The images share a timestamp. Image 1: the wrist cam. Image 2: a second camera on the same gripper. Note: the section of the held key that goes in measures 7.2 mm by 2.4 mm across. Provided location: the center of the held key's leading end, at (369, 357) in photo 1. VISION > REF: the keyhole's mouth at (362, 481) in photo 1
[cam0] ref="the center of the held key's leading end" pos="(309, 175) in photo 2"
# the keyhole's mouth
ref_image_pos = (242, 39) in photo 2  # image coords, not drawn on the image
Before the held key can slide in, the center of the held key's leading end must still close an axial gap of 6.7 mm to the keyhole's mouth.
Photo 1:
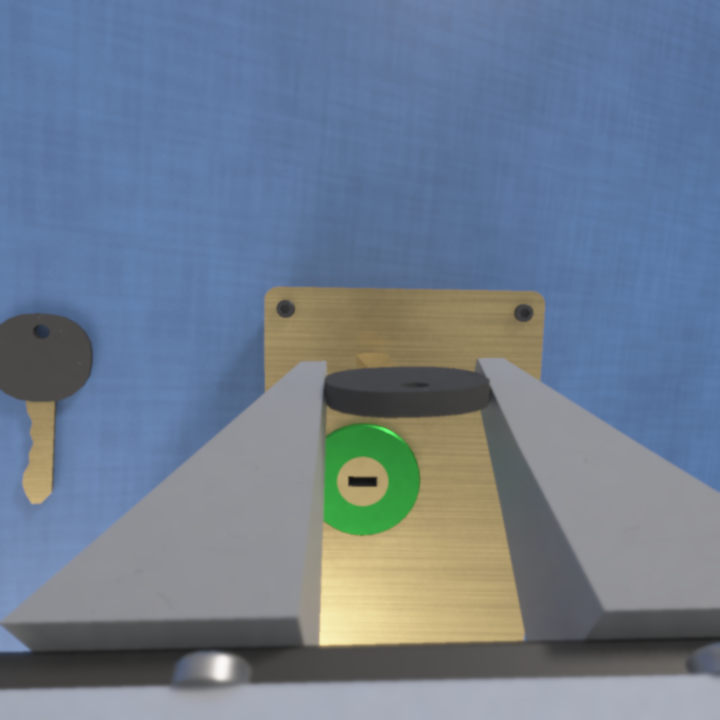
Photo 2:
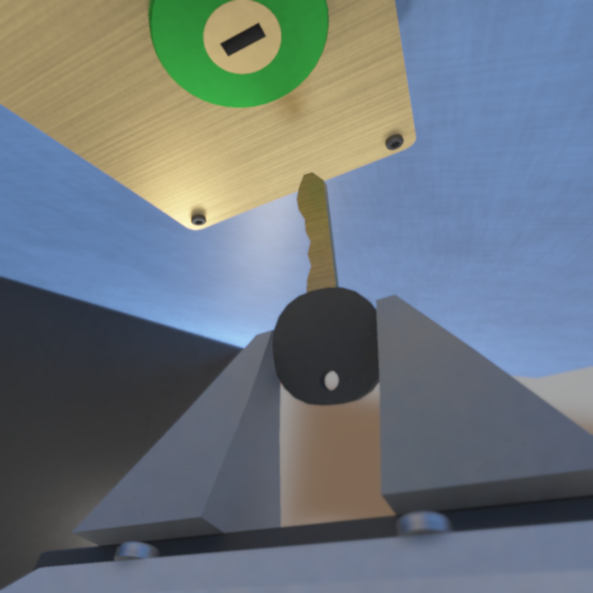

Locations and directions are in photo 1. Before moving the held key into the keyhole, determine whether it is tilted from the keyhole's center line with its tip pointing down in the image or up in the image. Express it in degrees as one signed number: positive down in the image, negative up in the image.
0
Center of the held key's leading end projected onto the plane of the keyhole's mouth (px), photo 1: (369, 354)
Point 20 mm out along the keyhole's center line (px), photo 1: (363, 516)

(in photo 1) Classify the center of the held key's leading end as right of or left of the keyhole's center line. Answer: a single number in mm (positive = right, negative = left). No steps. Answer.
1.6

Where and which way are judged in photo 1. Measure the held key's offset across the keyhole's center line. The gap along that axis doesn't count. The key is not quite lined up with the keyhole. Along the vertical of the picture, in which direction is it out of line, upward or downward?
Upward
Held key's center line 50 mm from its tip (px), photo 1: (417, 399)
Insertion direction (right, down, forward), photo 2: [-0.18, -0.93, 0.33]

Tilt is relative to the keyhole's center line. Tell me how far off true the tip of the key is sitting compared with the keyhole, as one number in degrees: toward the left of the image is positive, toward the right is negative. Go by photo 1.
6°
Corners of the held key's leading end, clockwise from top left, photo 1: (365, 353), (374, 352), (374, 362), (365, 363)
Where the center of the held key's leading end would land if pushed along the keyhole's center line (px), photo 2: (304, 153)
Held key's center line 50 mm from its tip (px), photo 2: (332, 387)
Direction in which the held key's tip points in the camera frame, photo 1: [-0.11, -0.11, 0.99]
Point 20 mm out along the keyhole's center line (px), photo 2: (260, 132)

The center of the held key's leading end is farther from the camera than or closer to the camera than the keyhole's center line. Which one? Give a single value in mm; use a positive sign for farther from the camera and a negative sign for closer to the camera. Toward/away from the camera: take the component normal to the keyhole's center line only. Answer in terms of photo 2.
32.3

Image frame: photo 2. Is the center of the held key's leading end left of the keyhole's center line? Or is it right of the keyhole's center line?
Right

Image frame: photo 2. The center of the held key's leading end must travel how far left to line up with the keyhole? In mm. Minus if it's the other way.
7.4
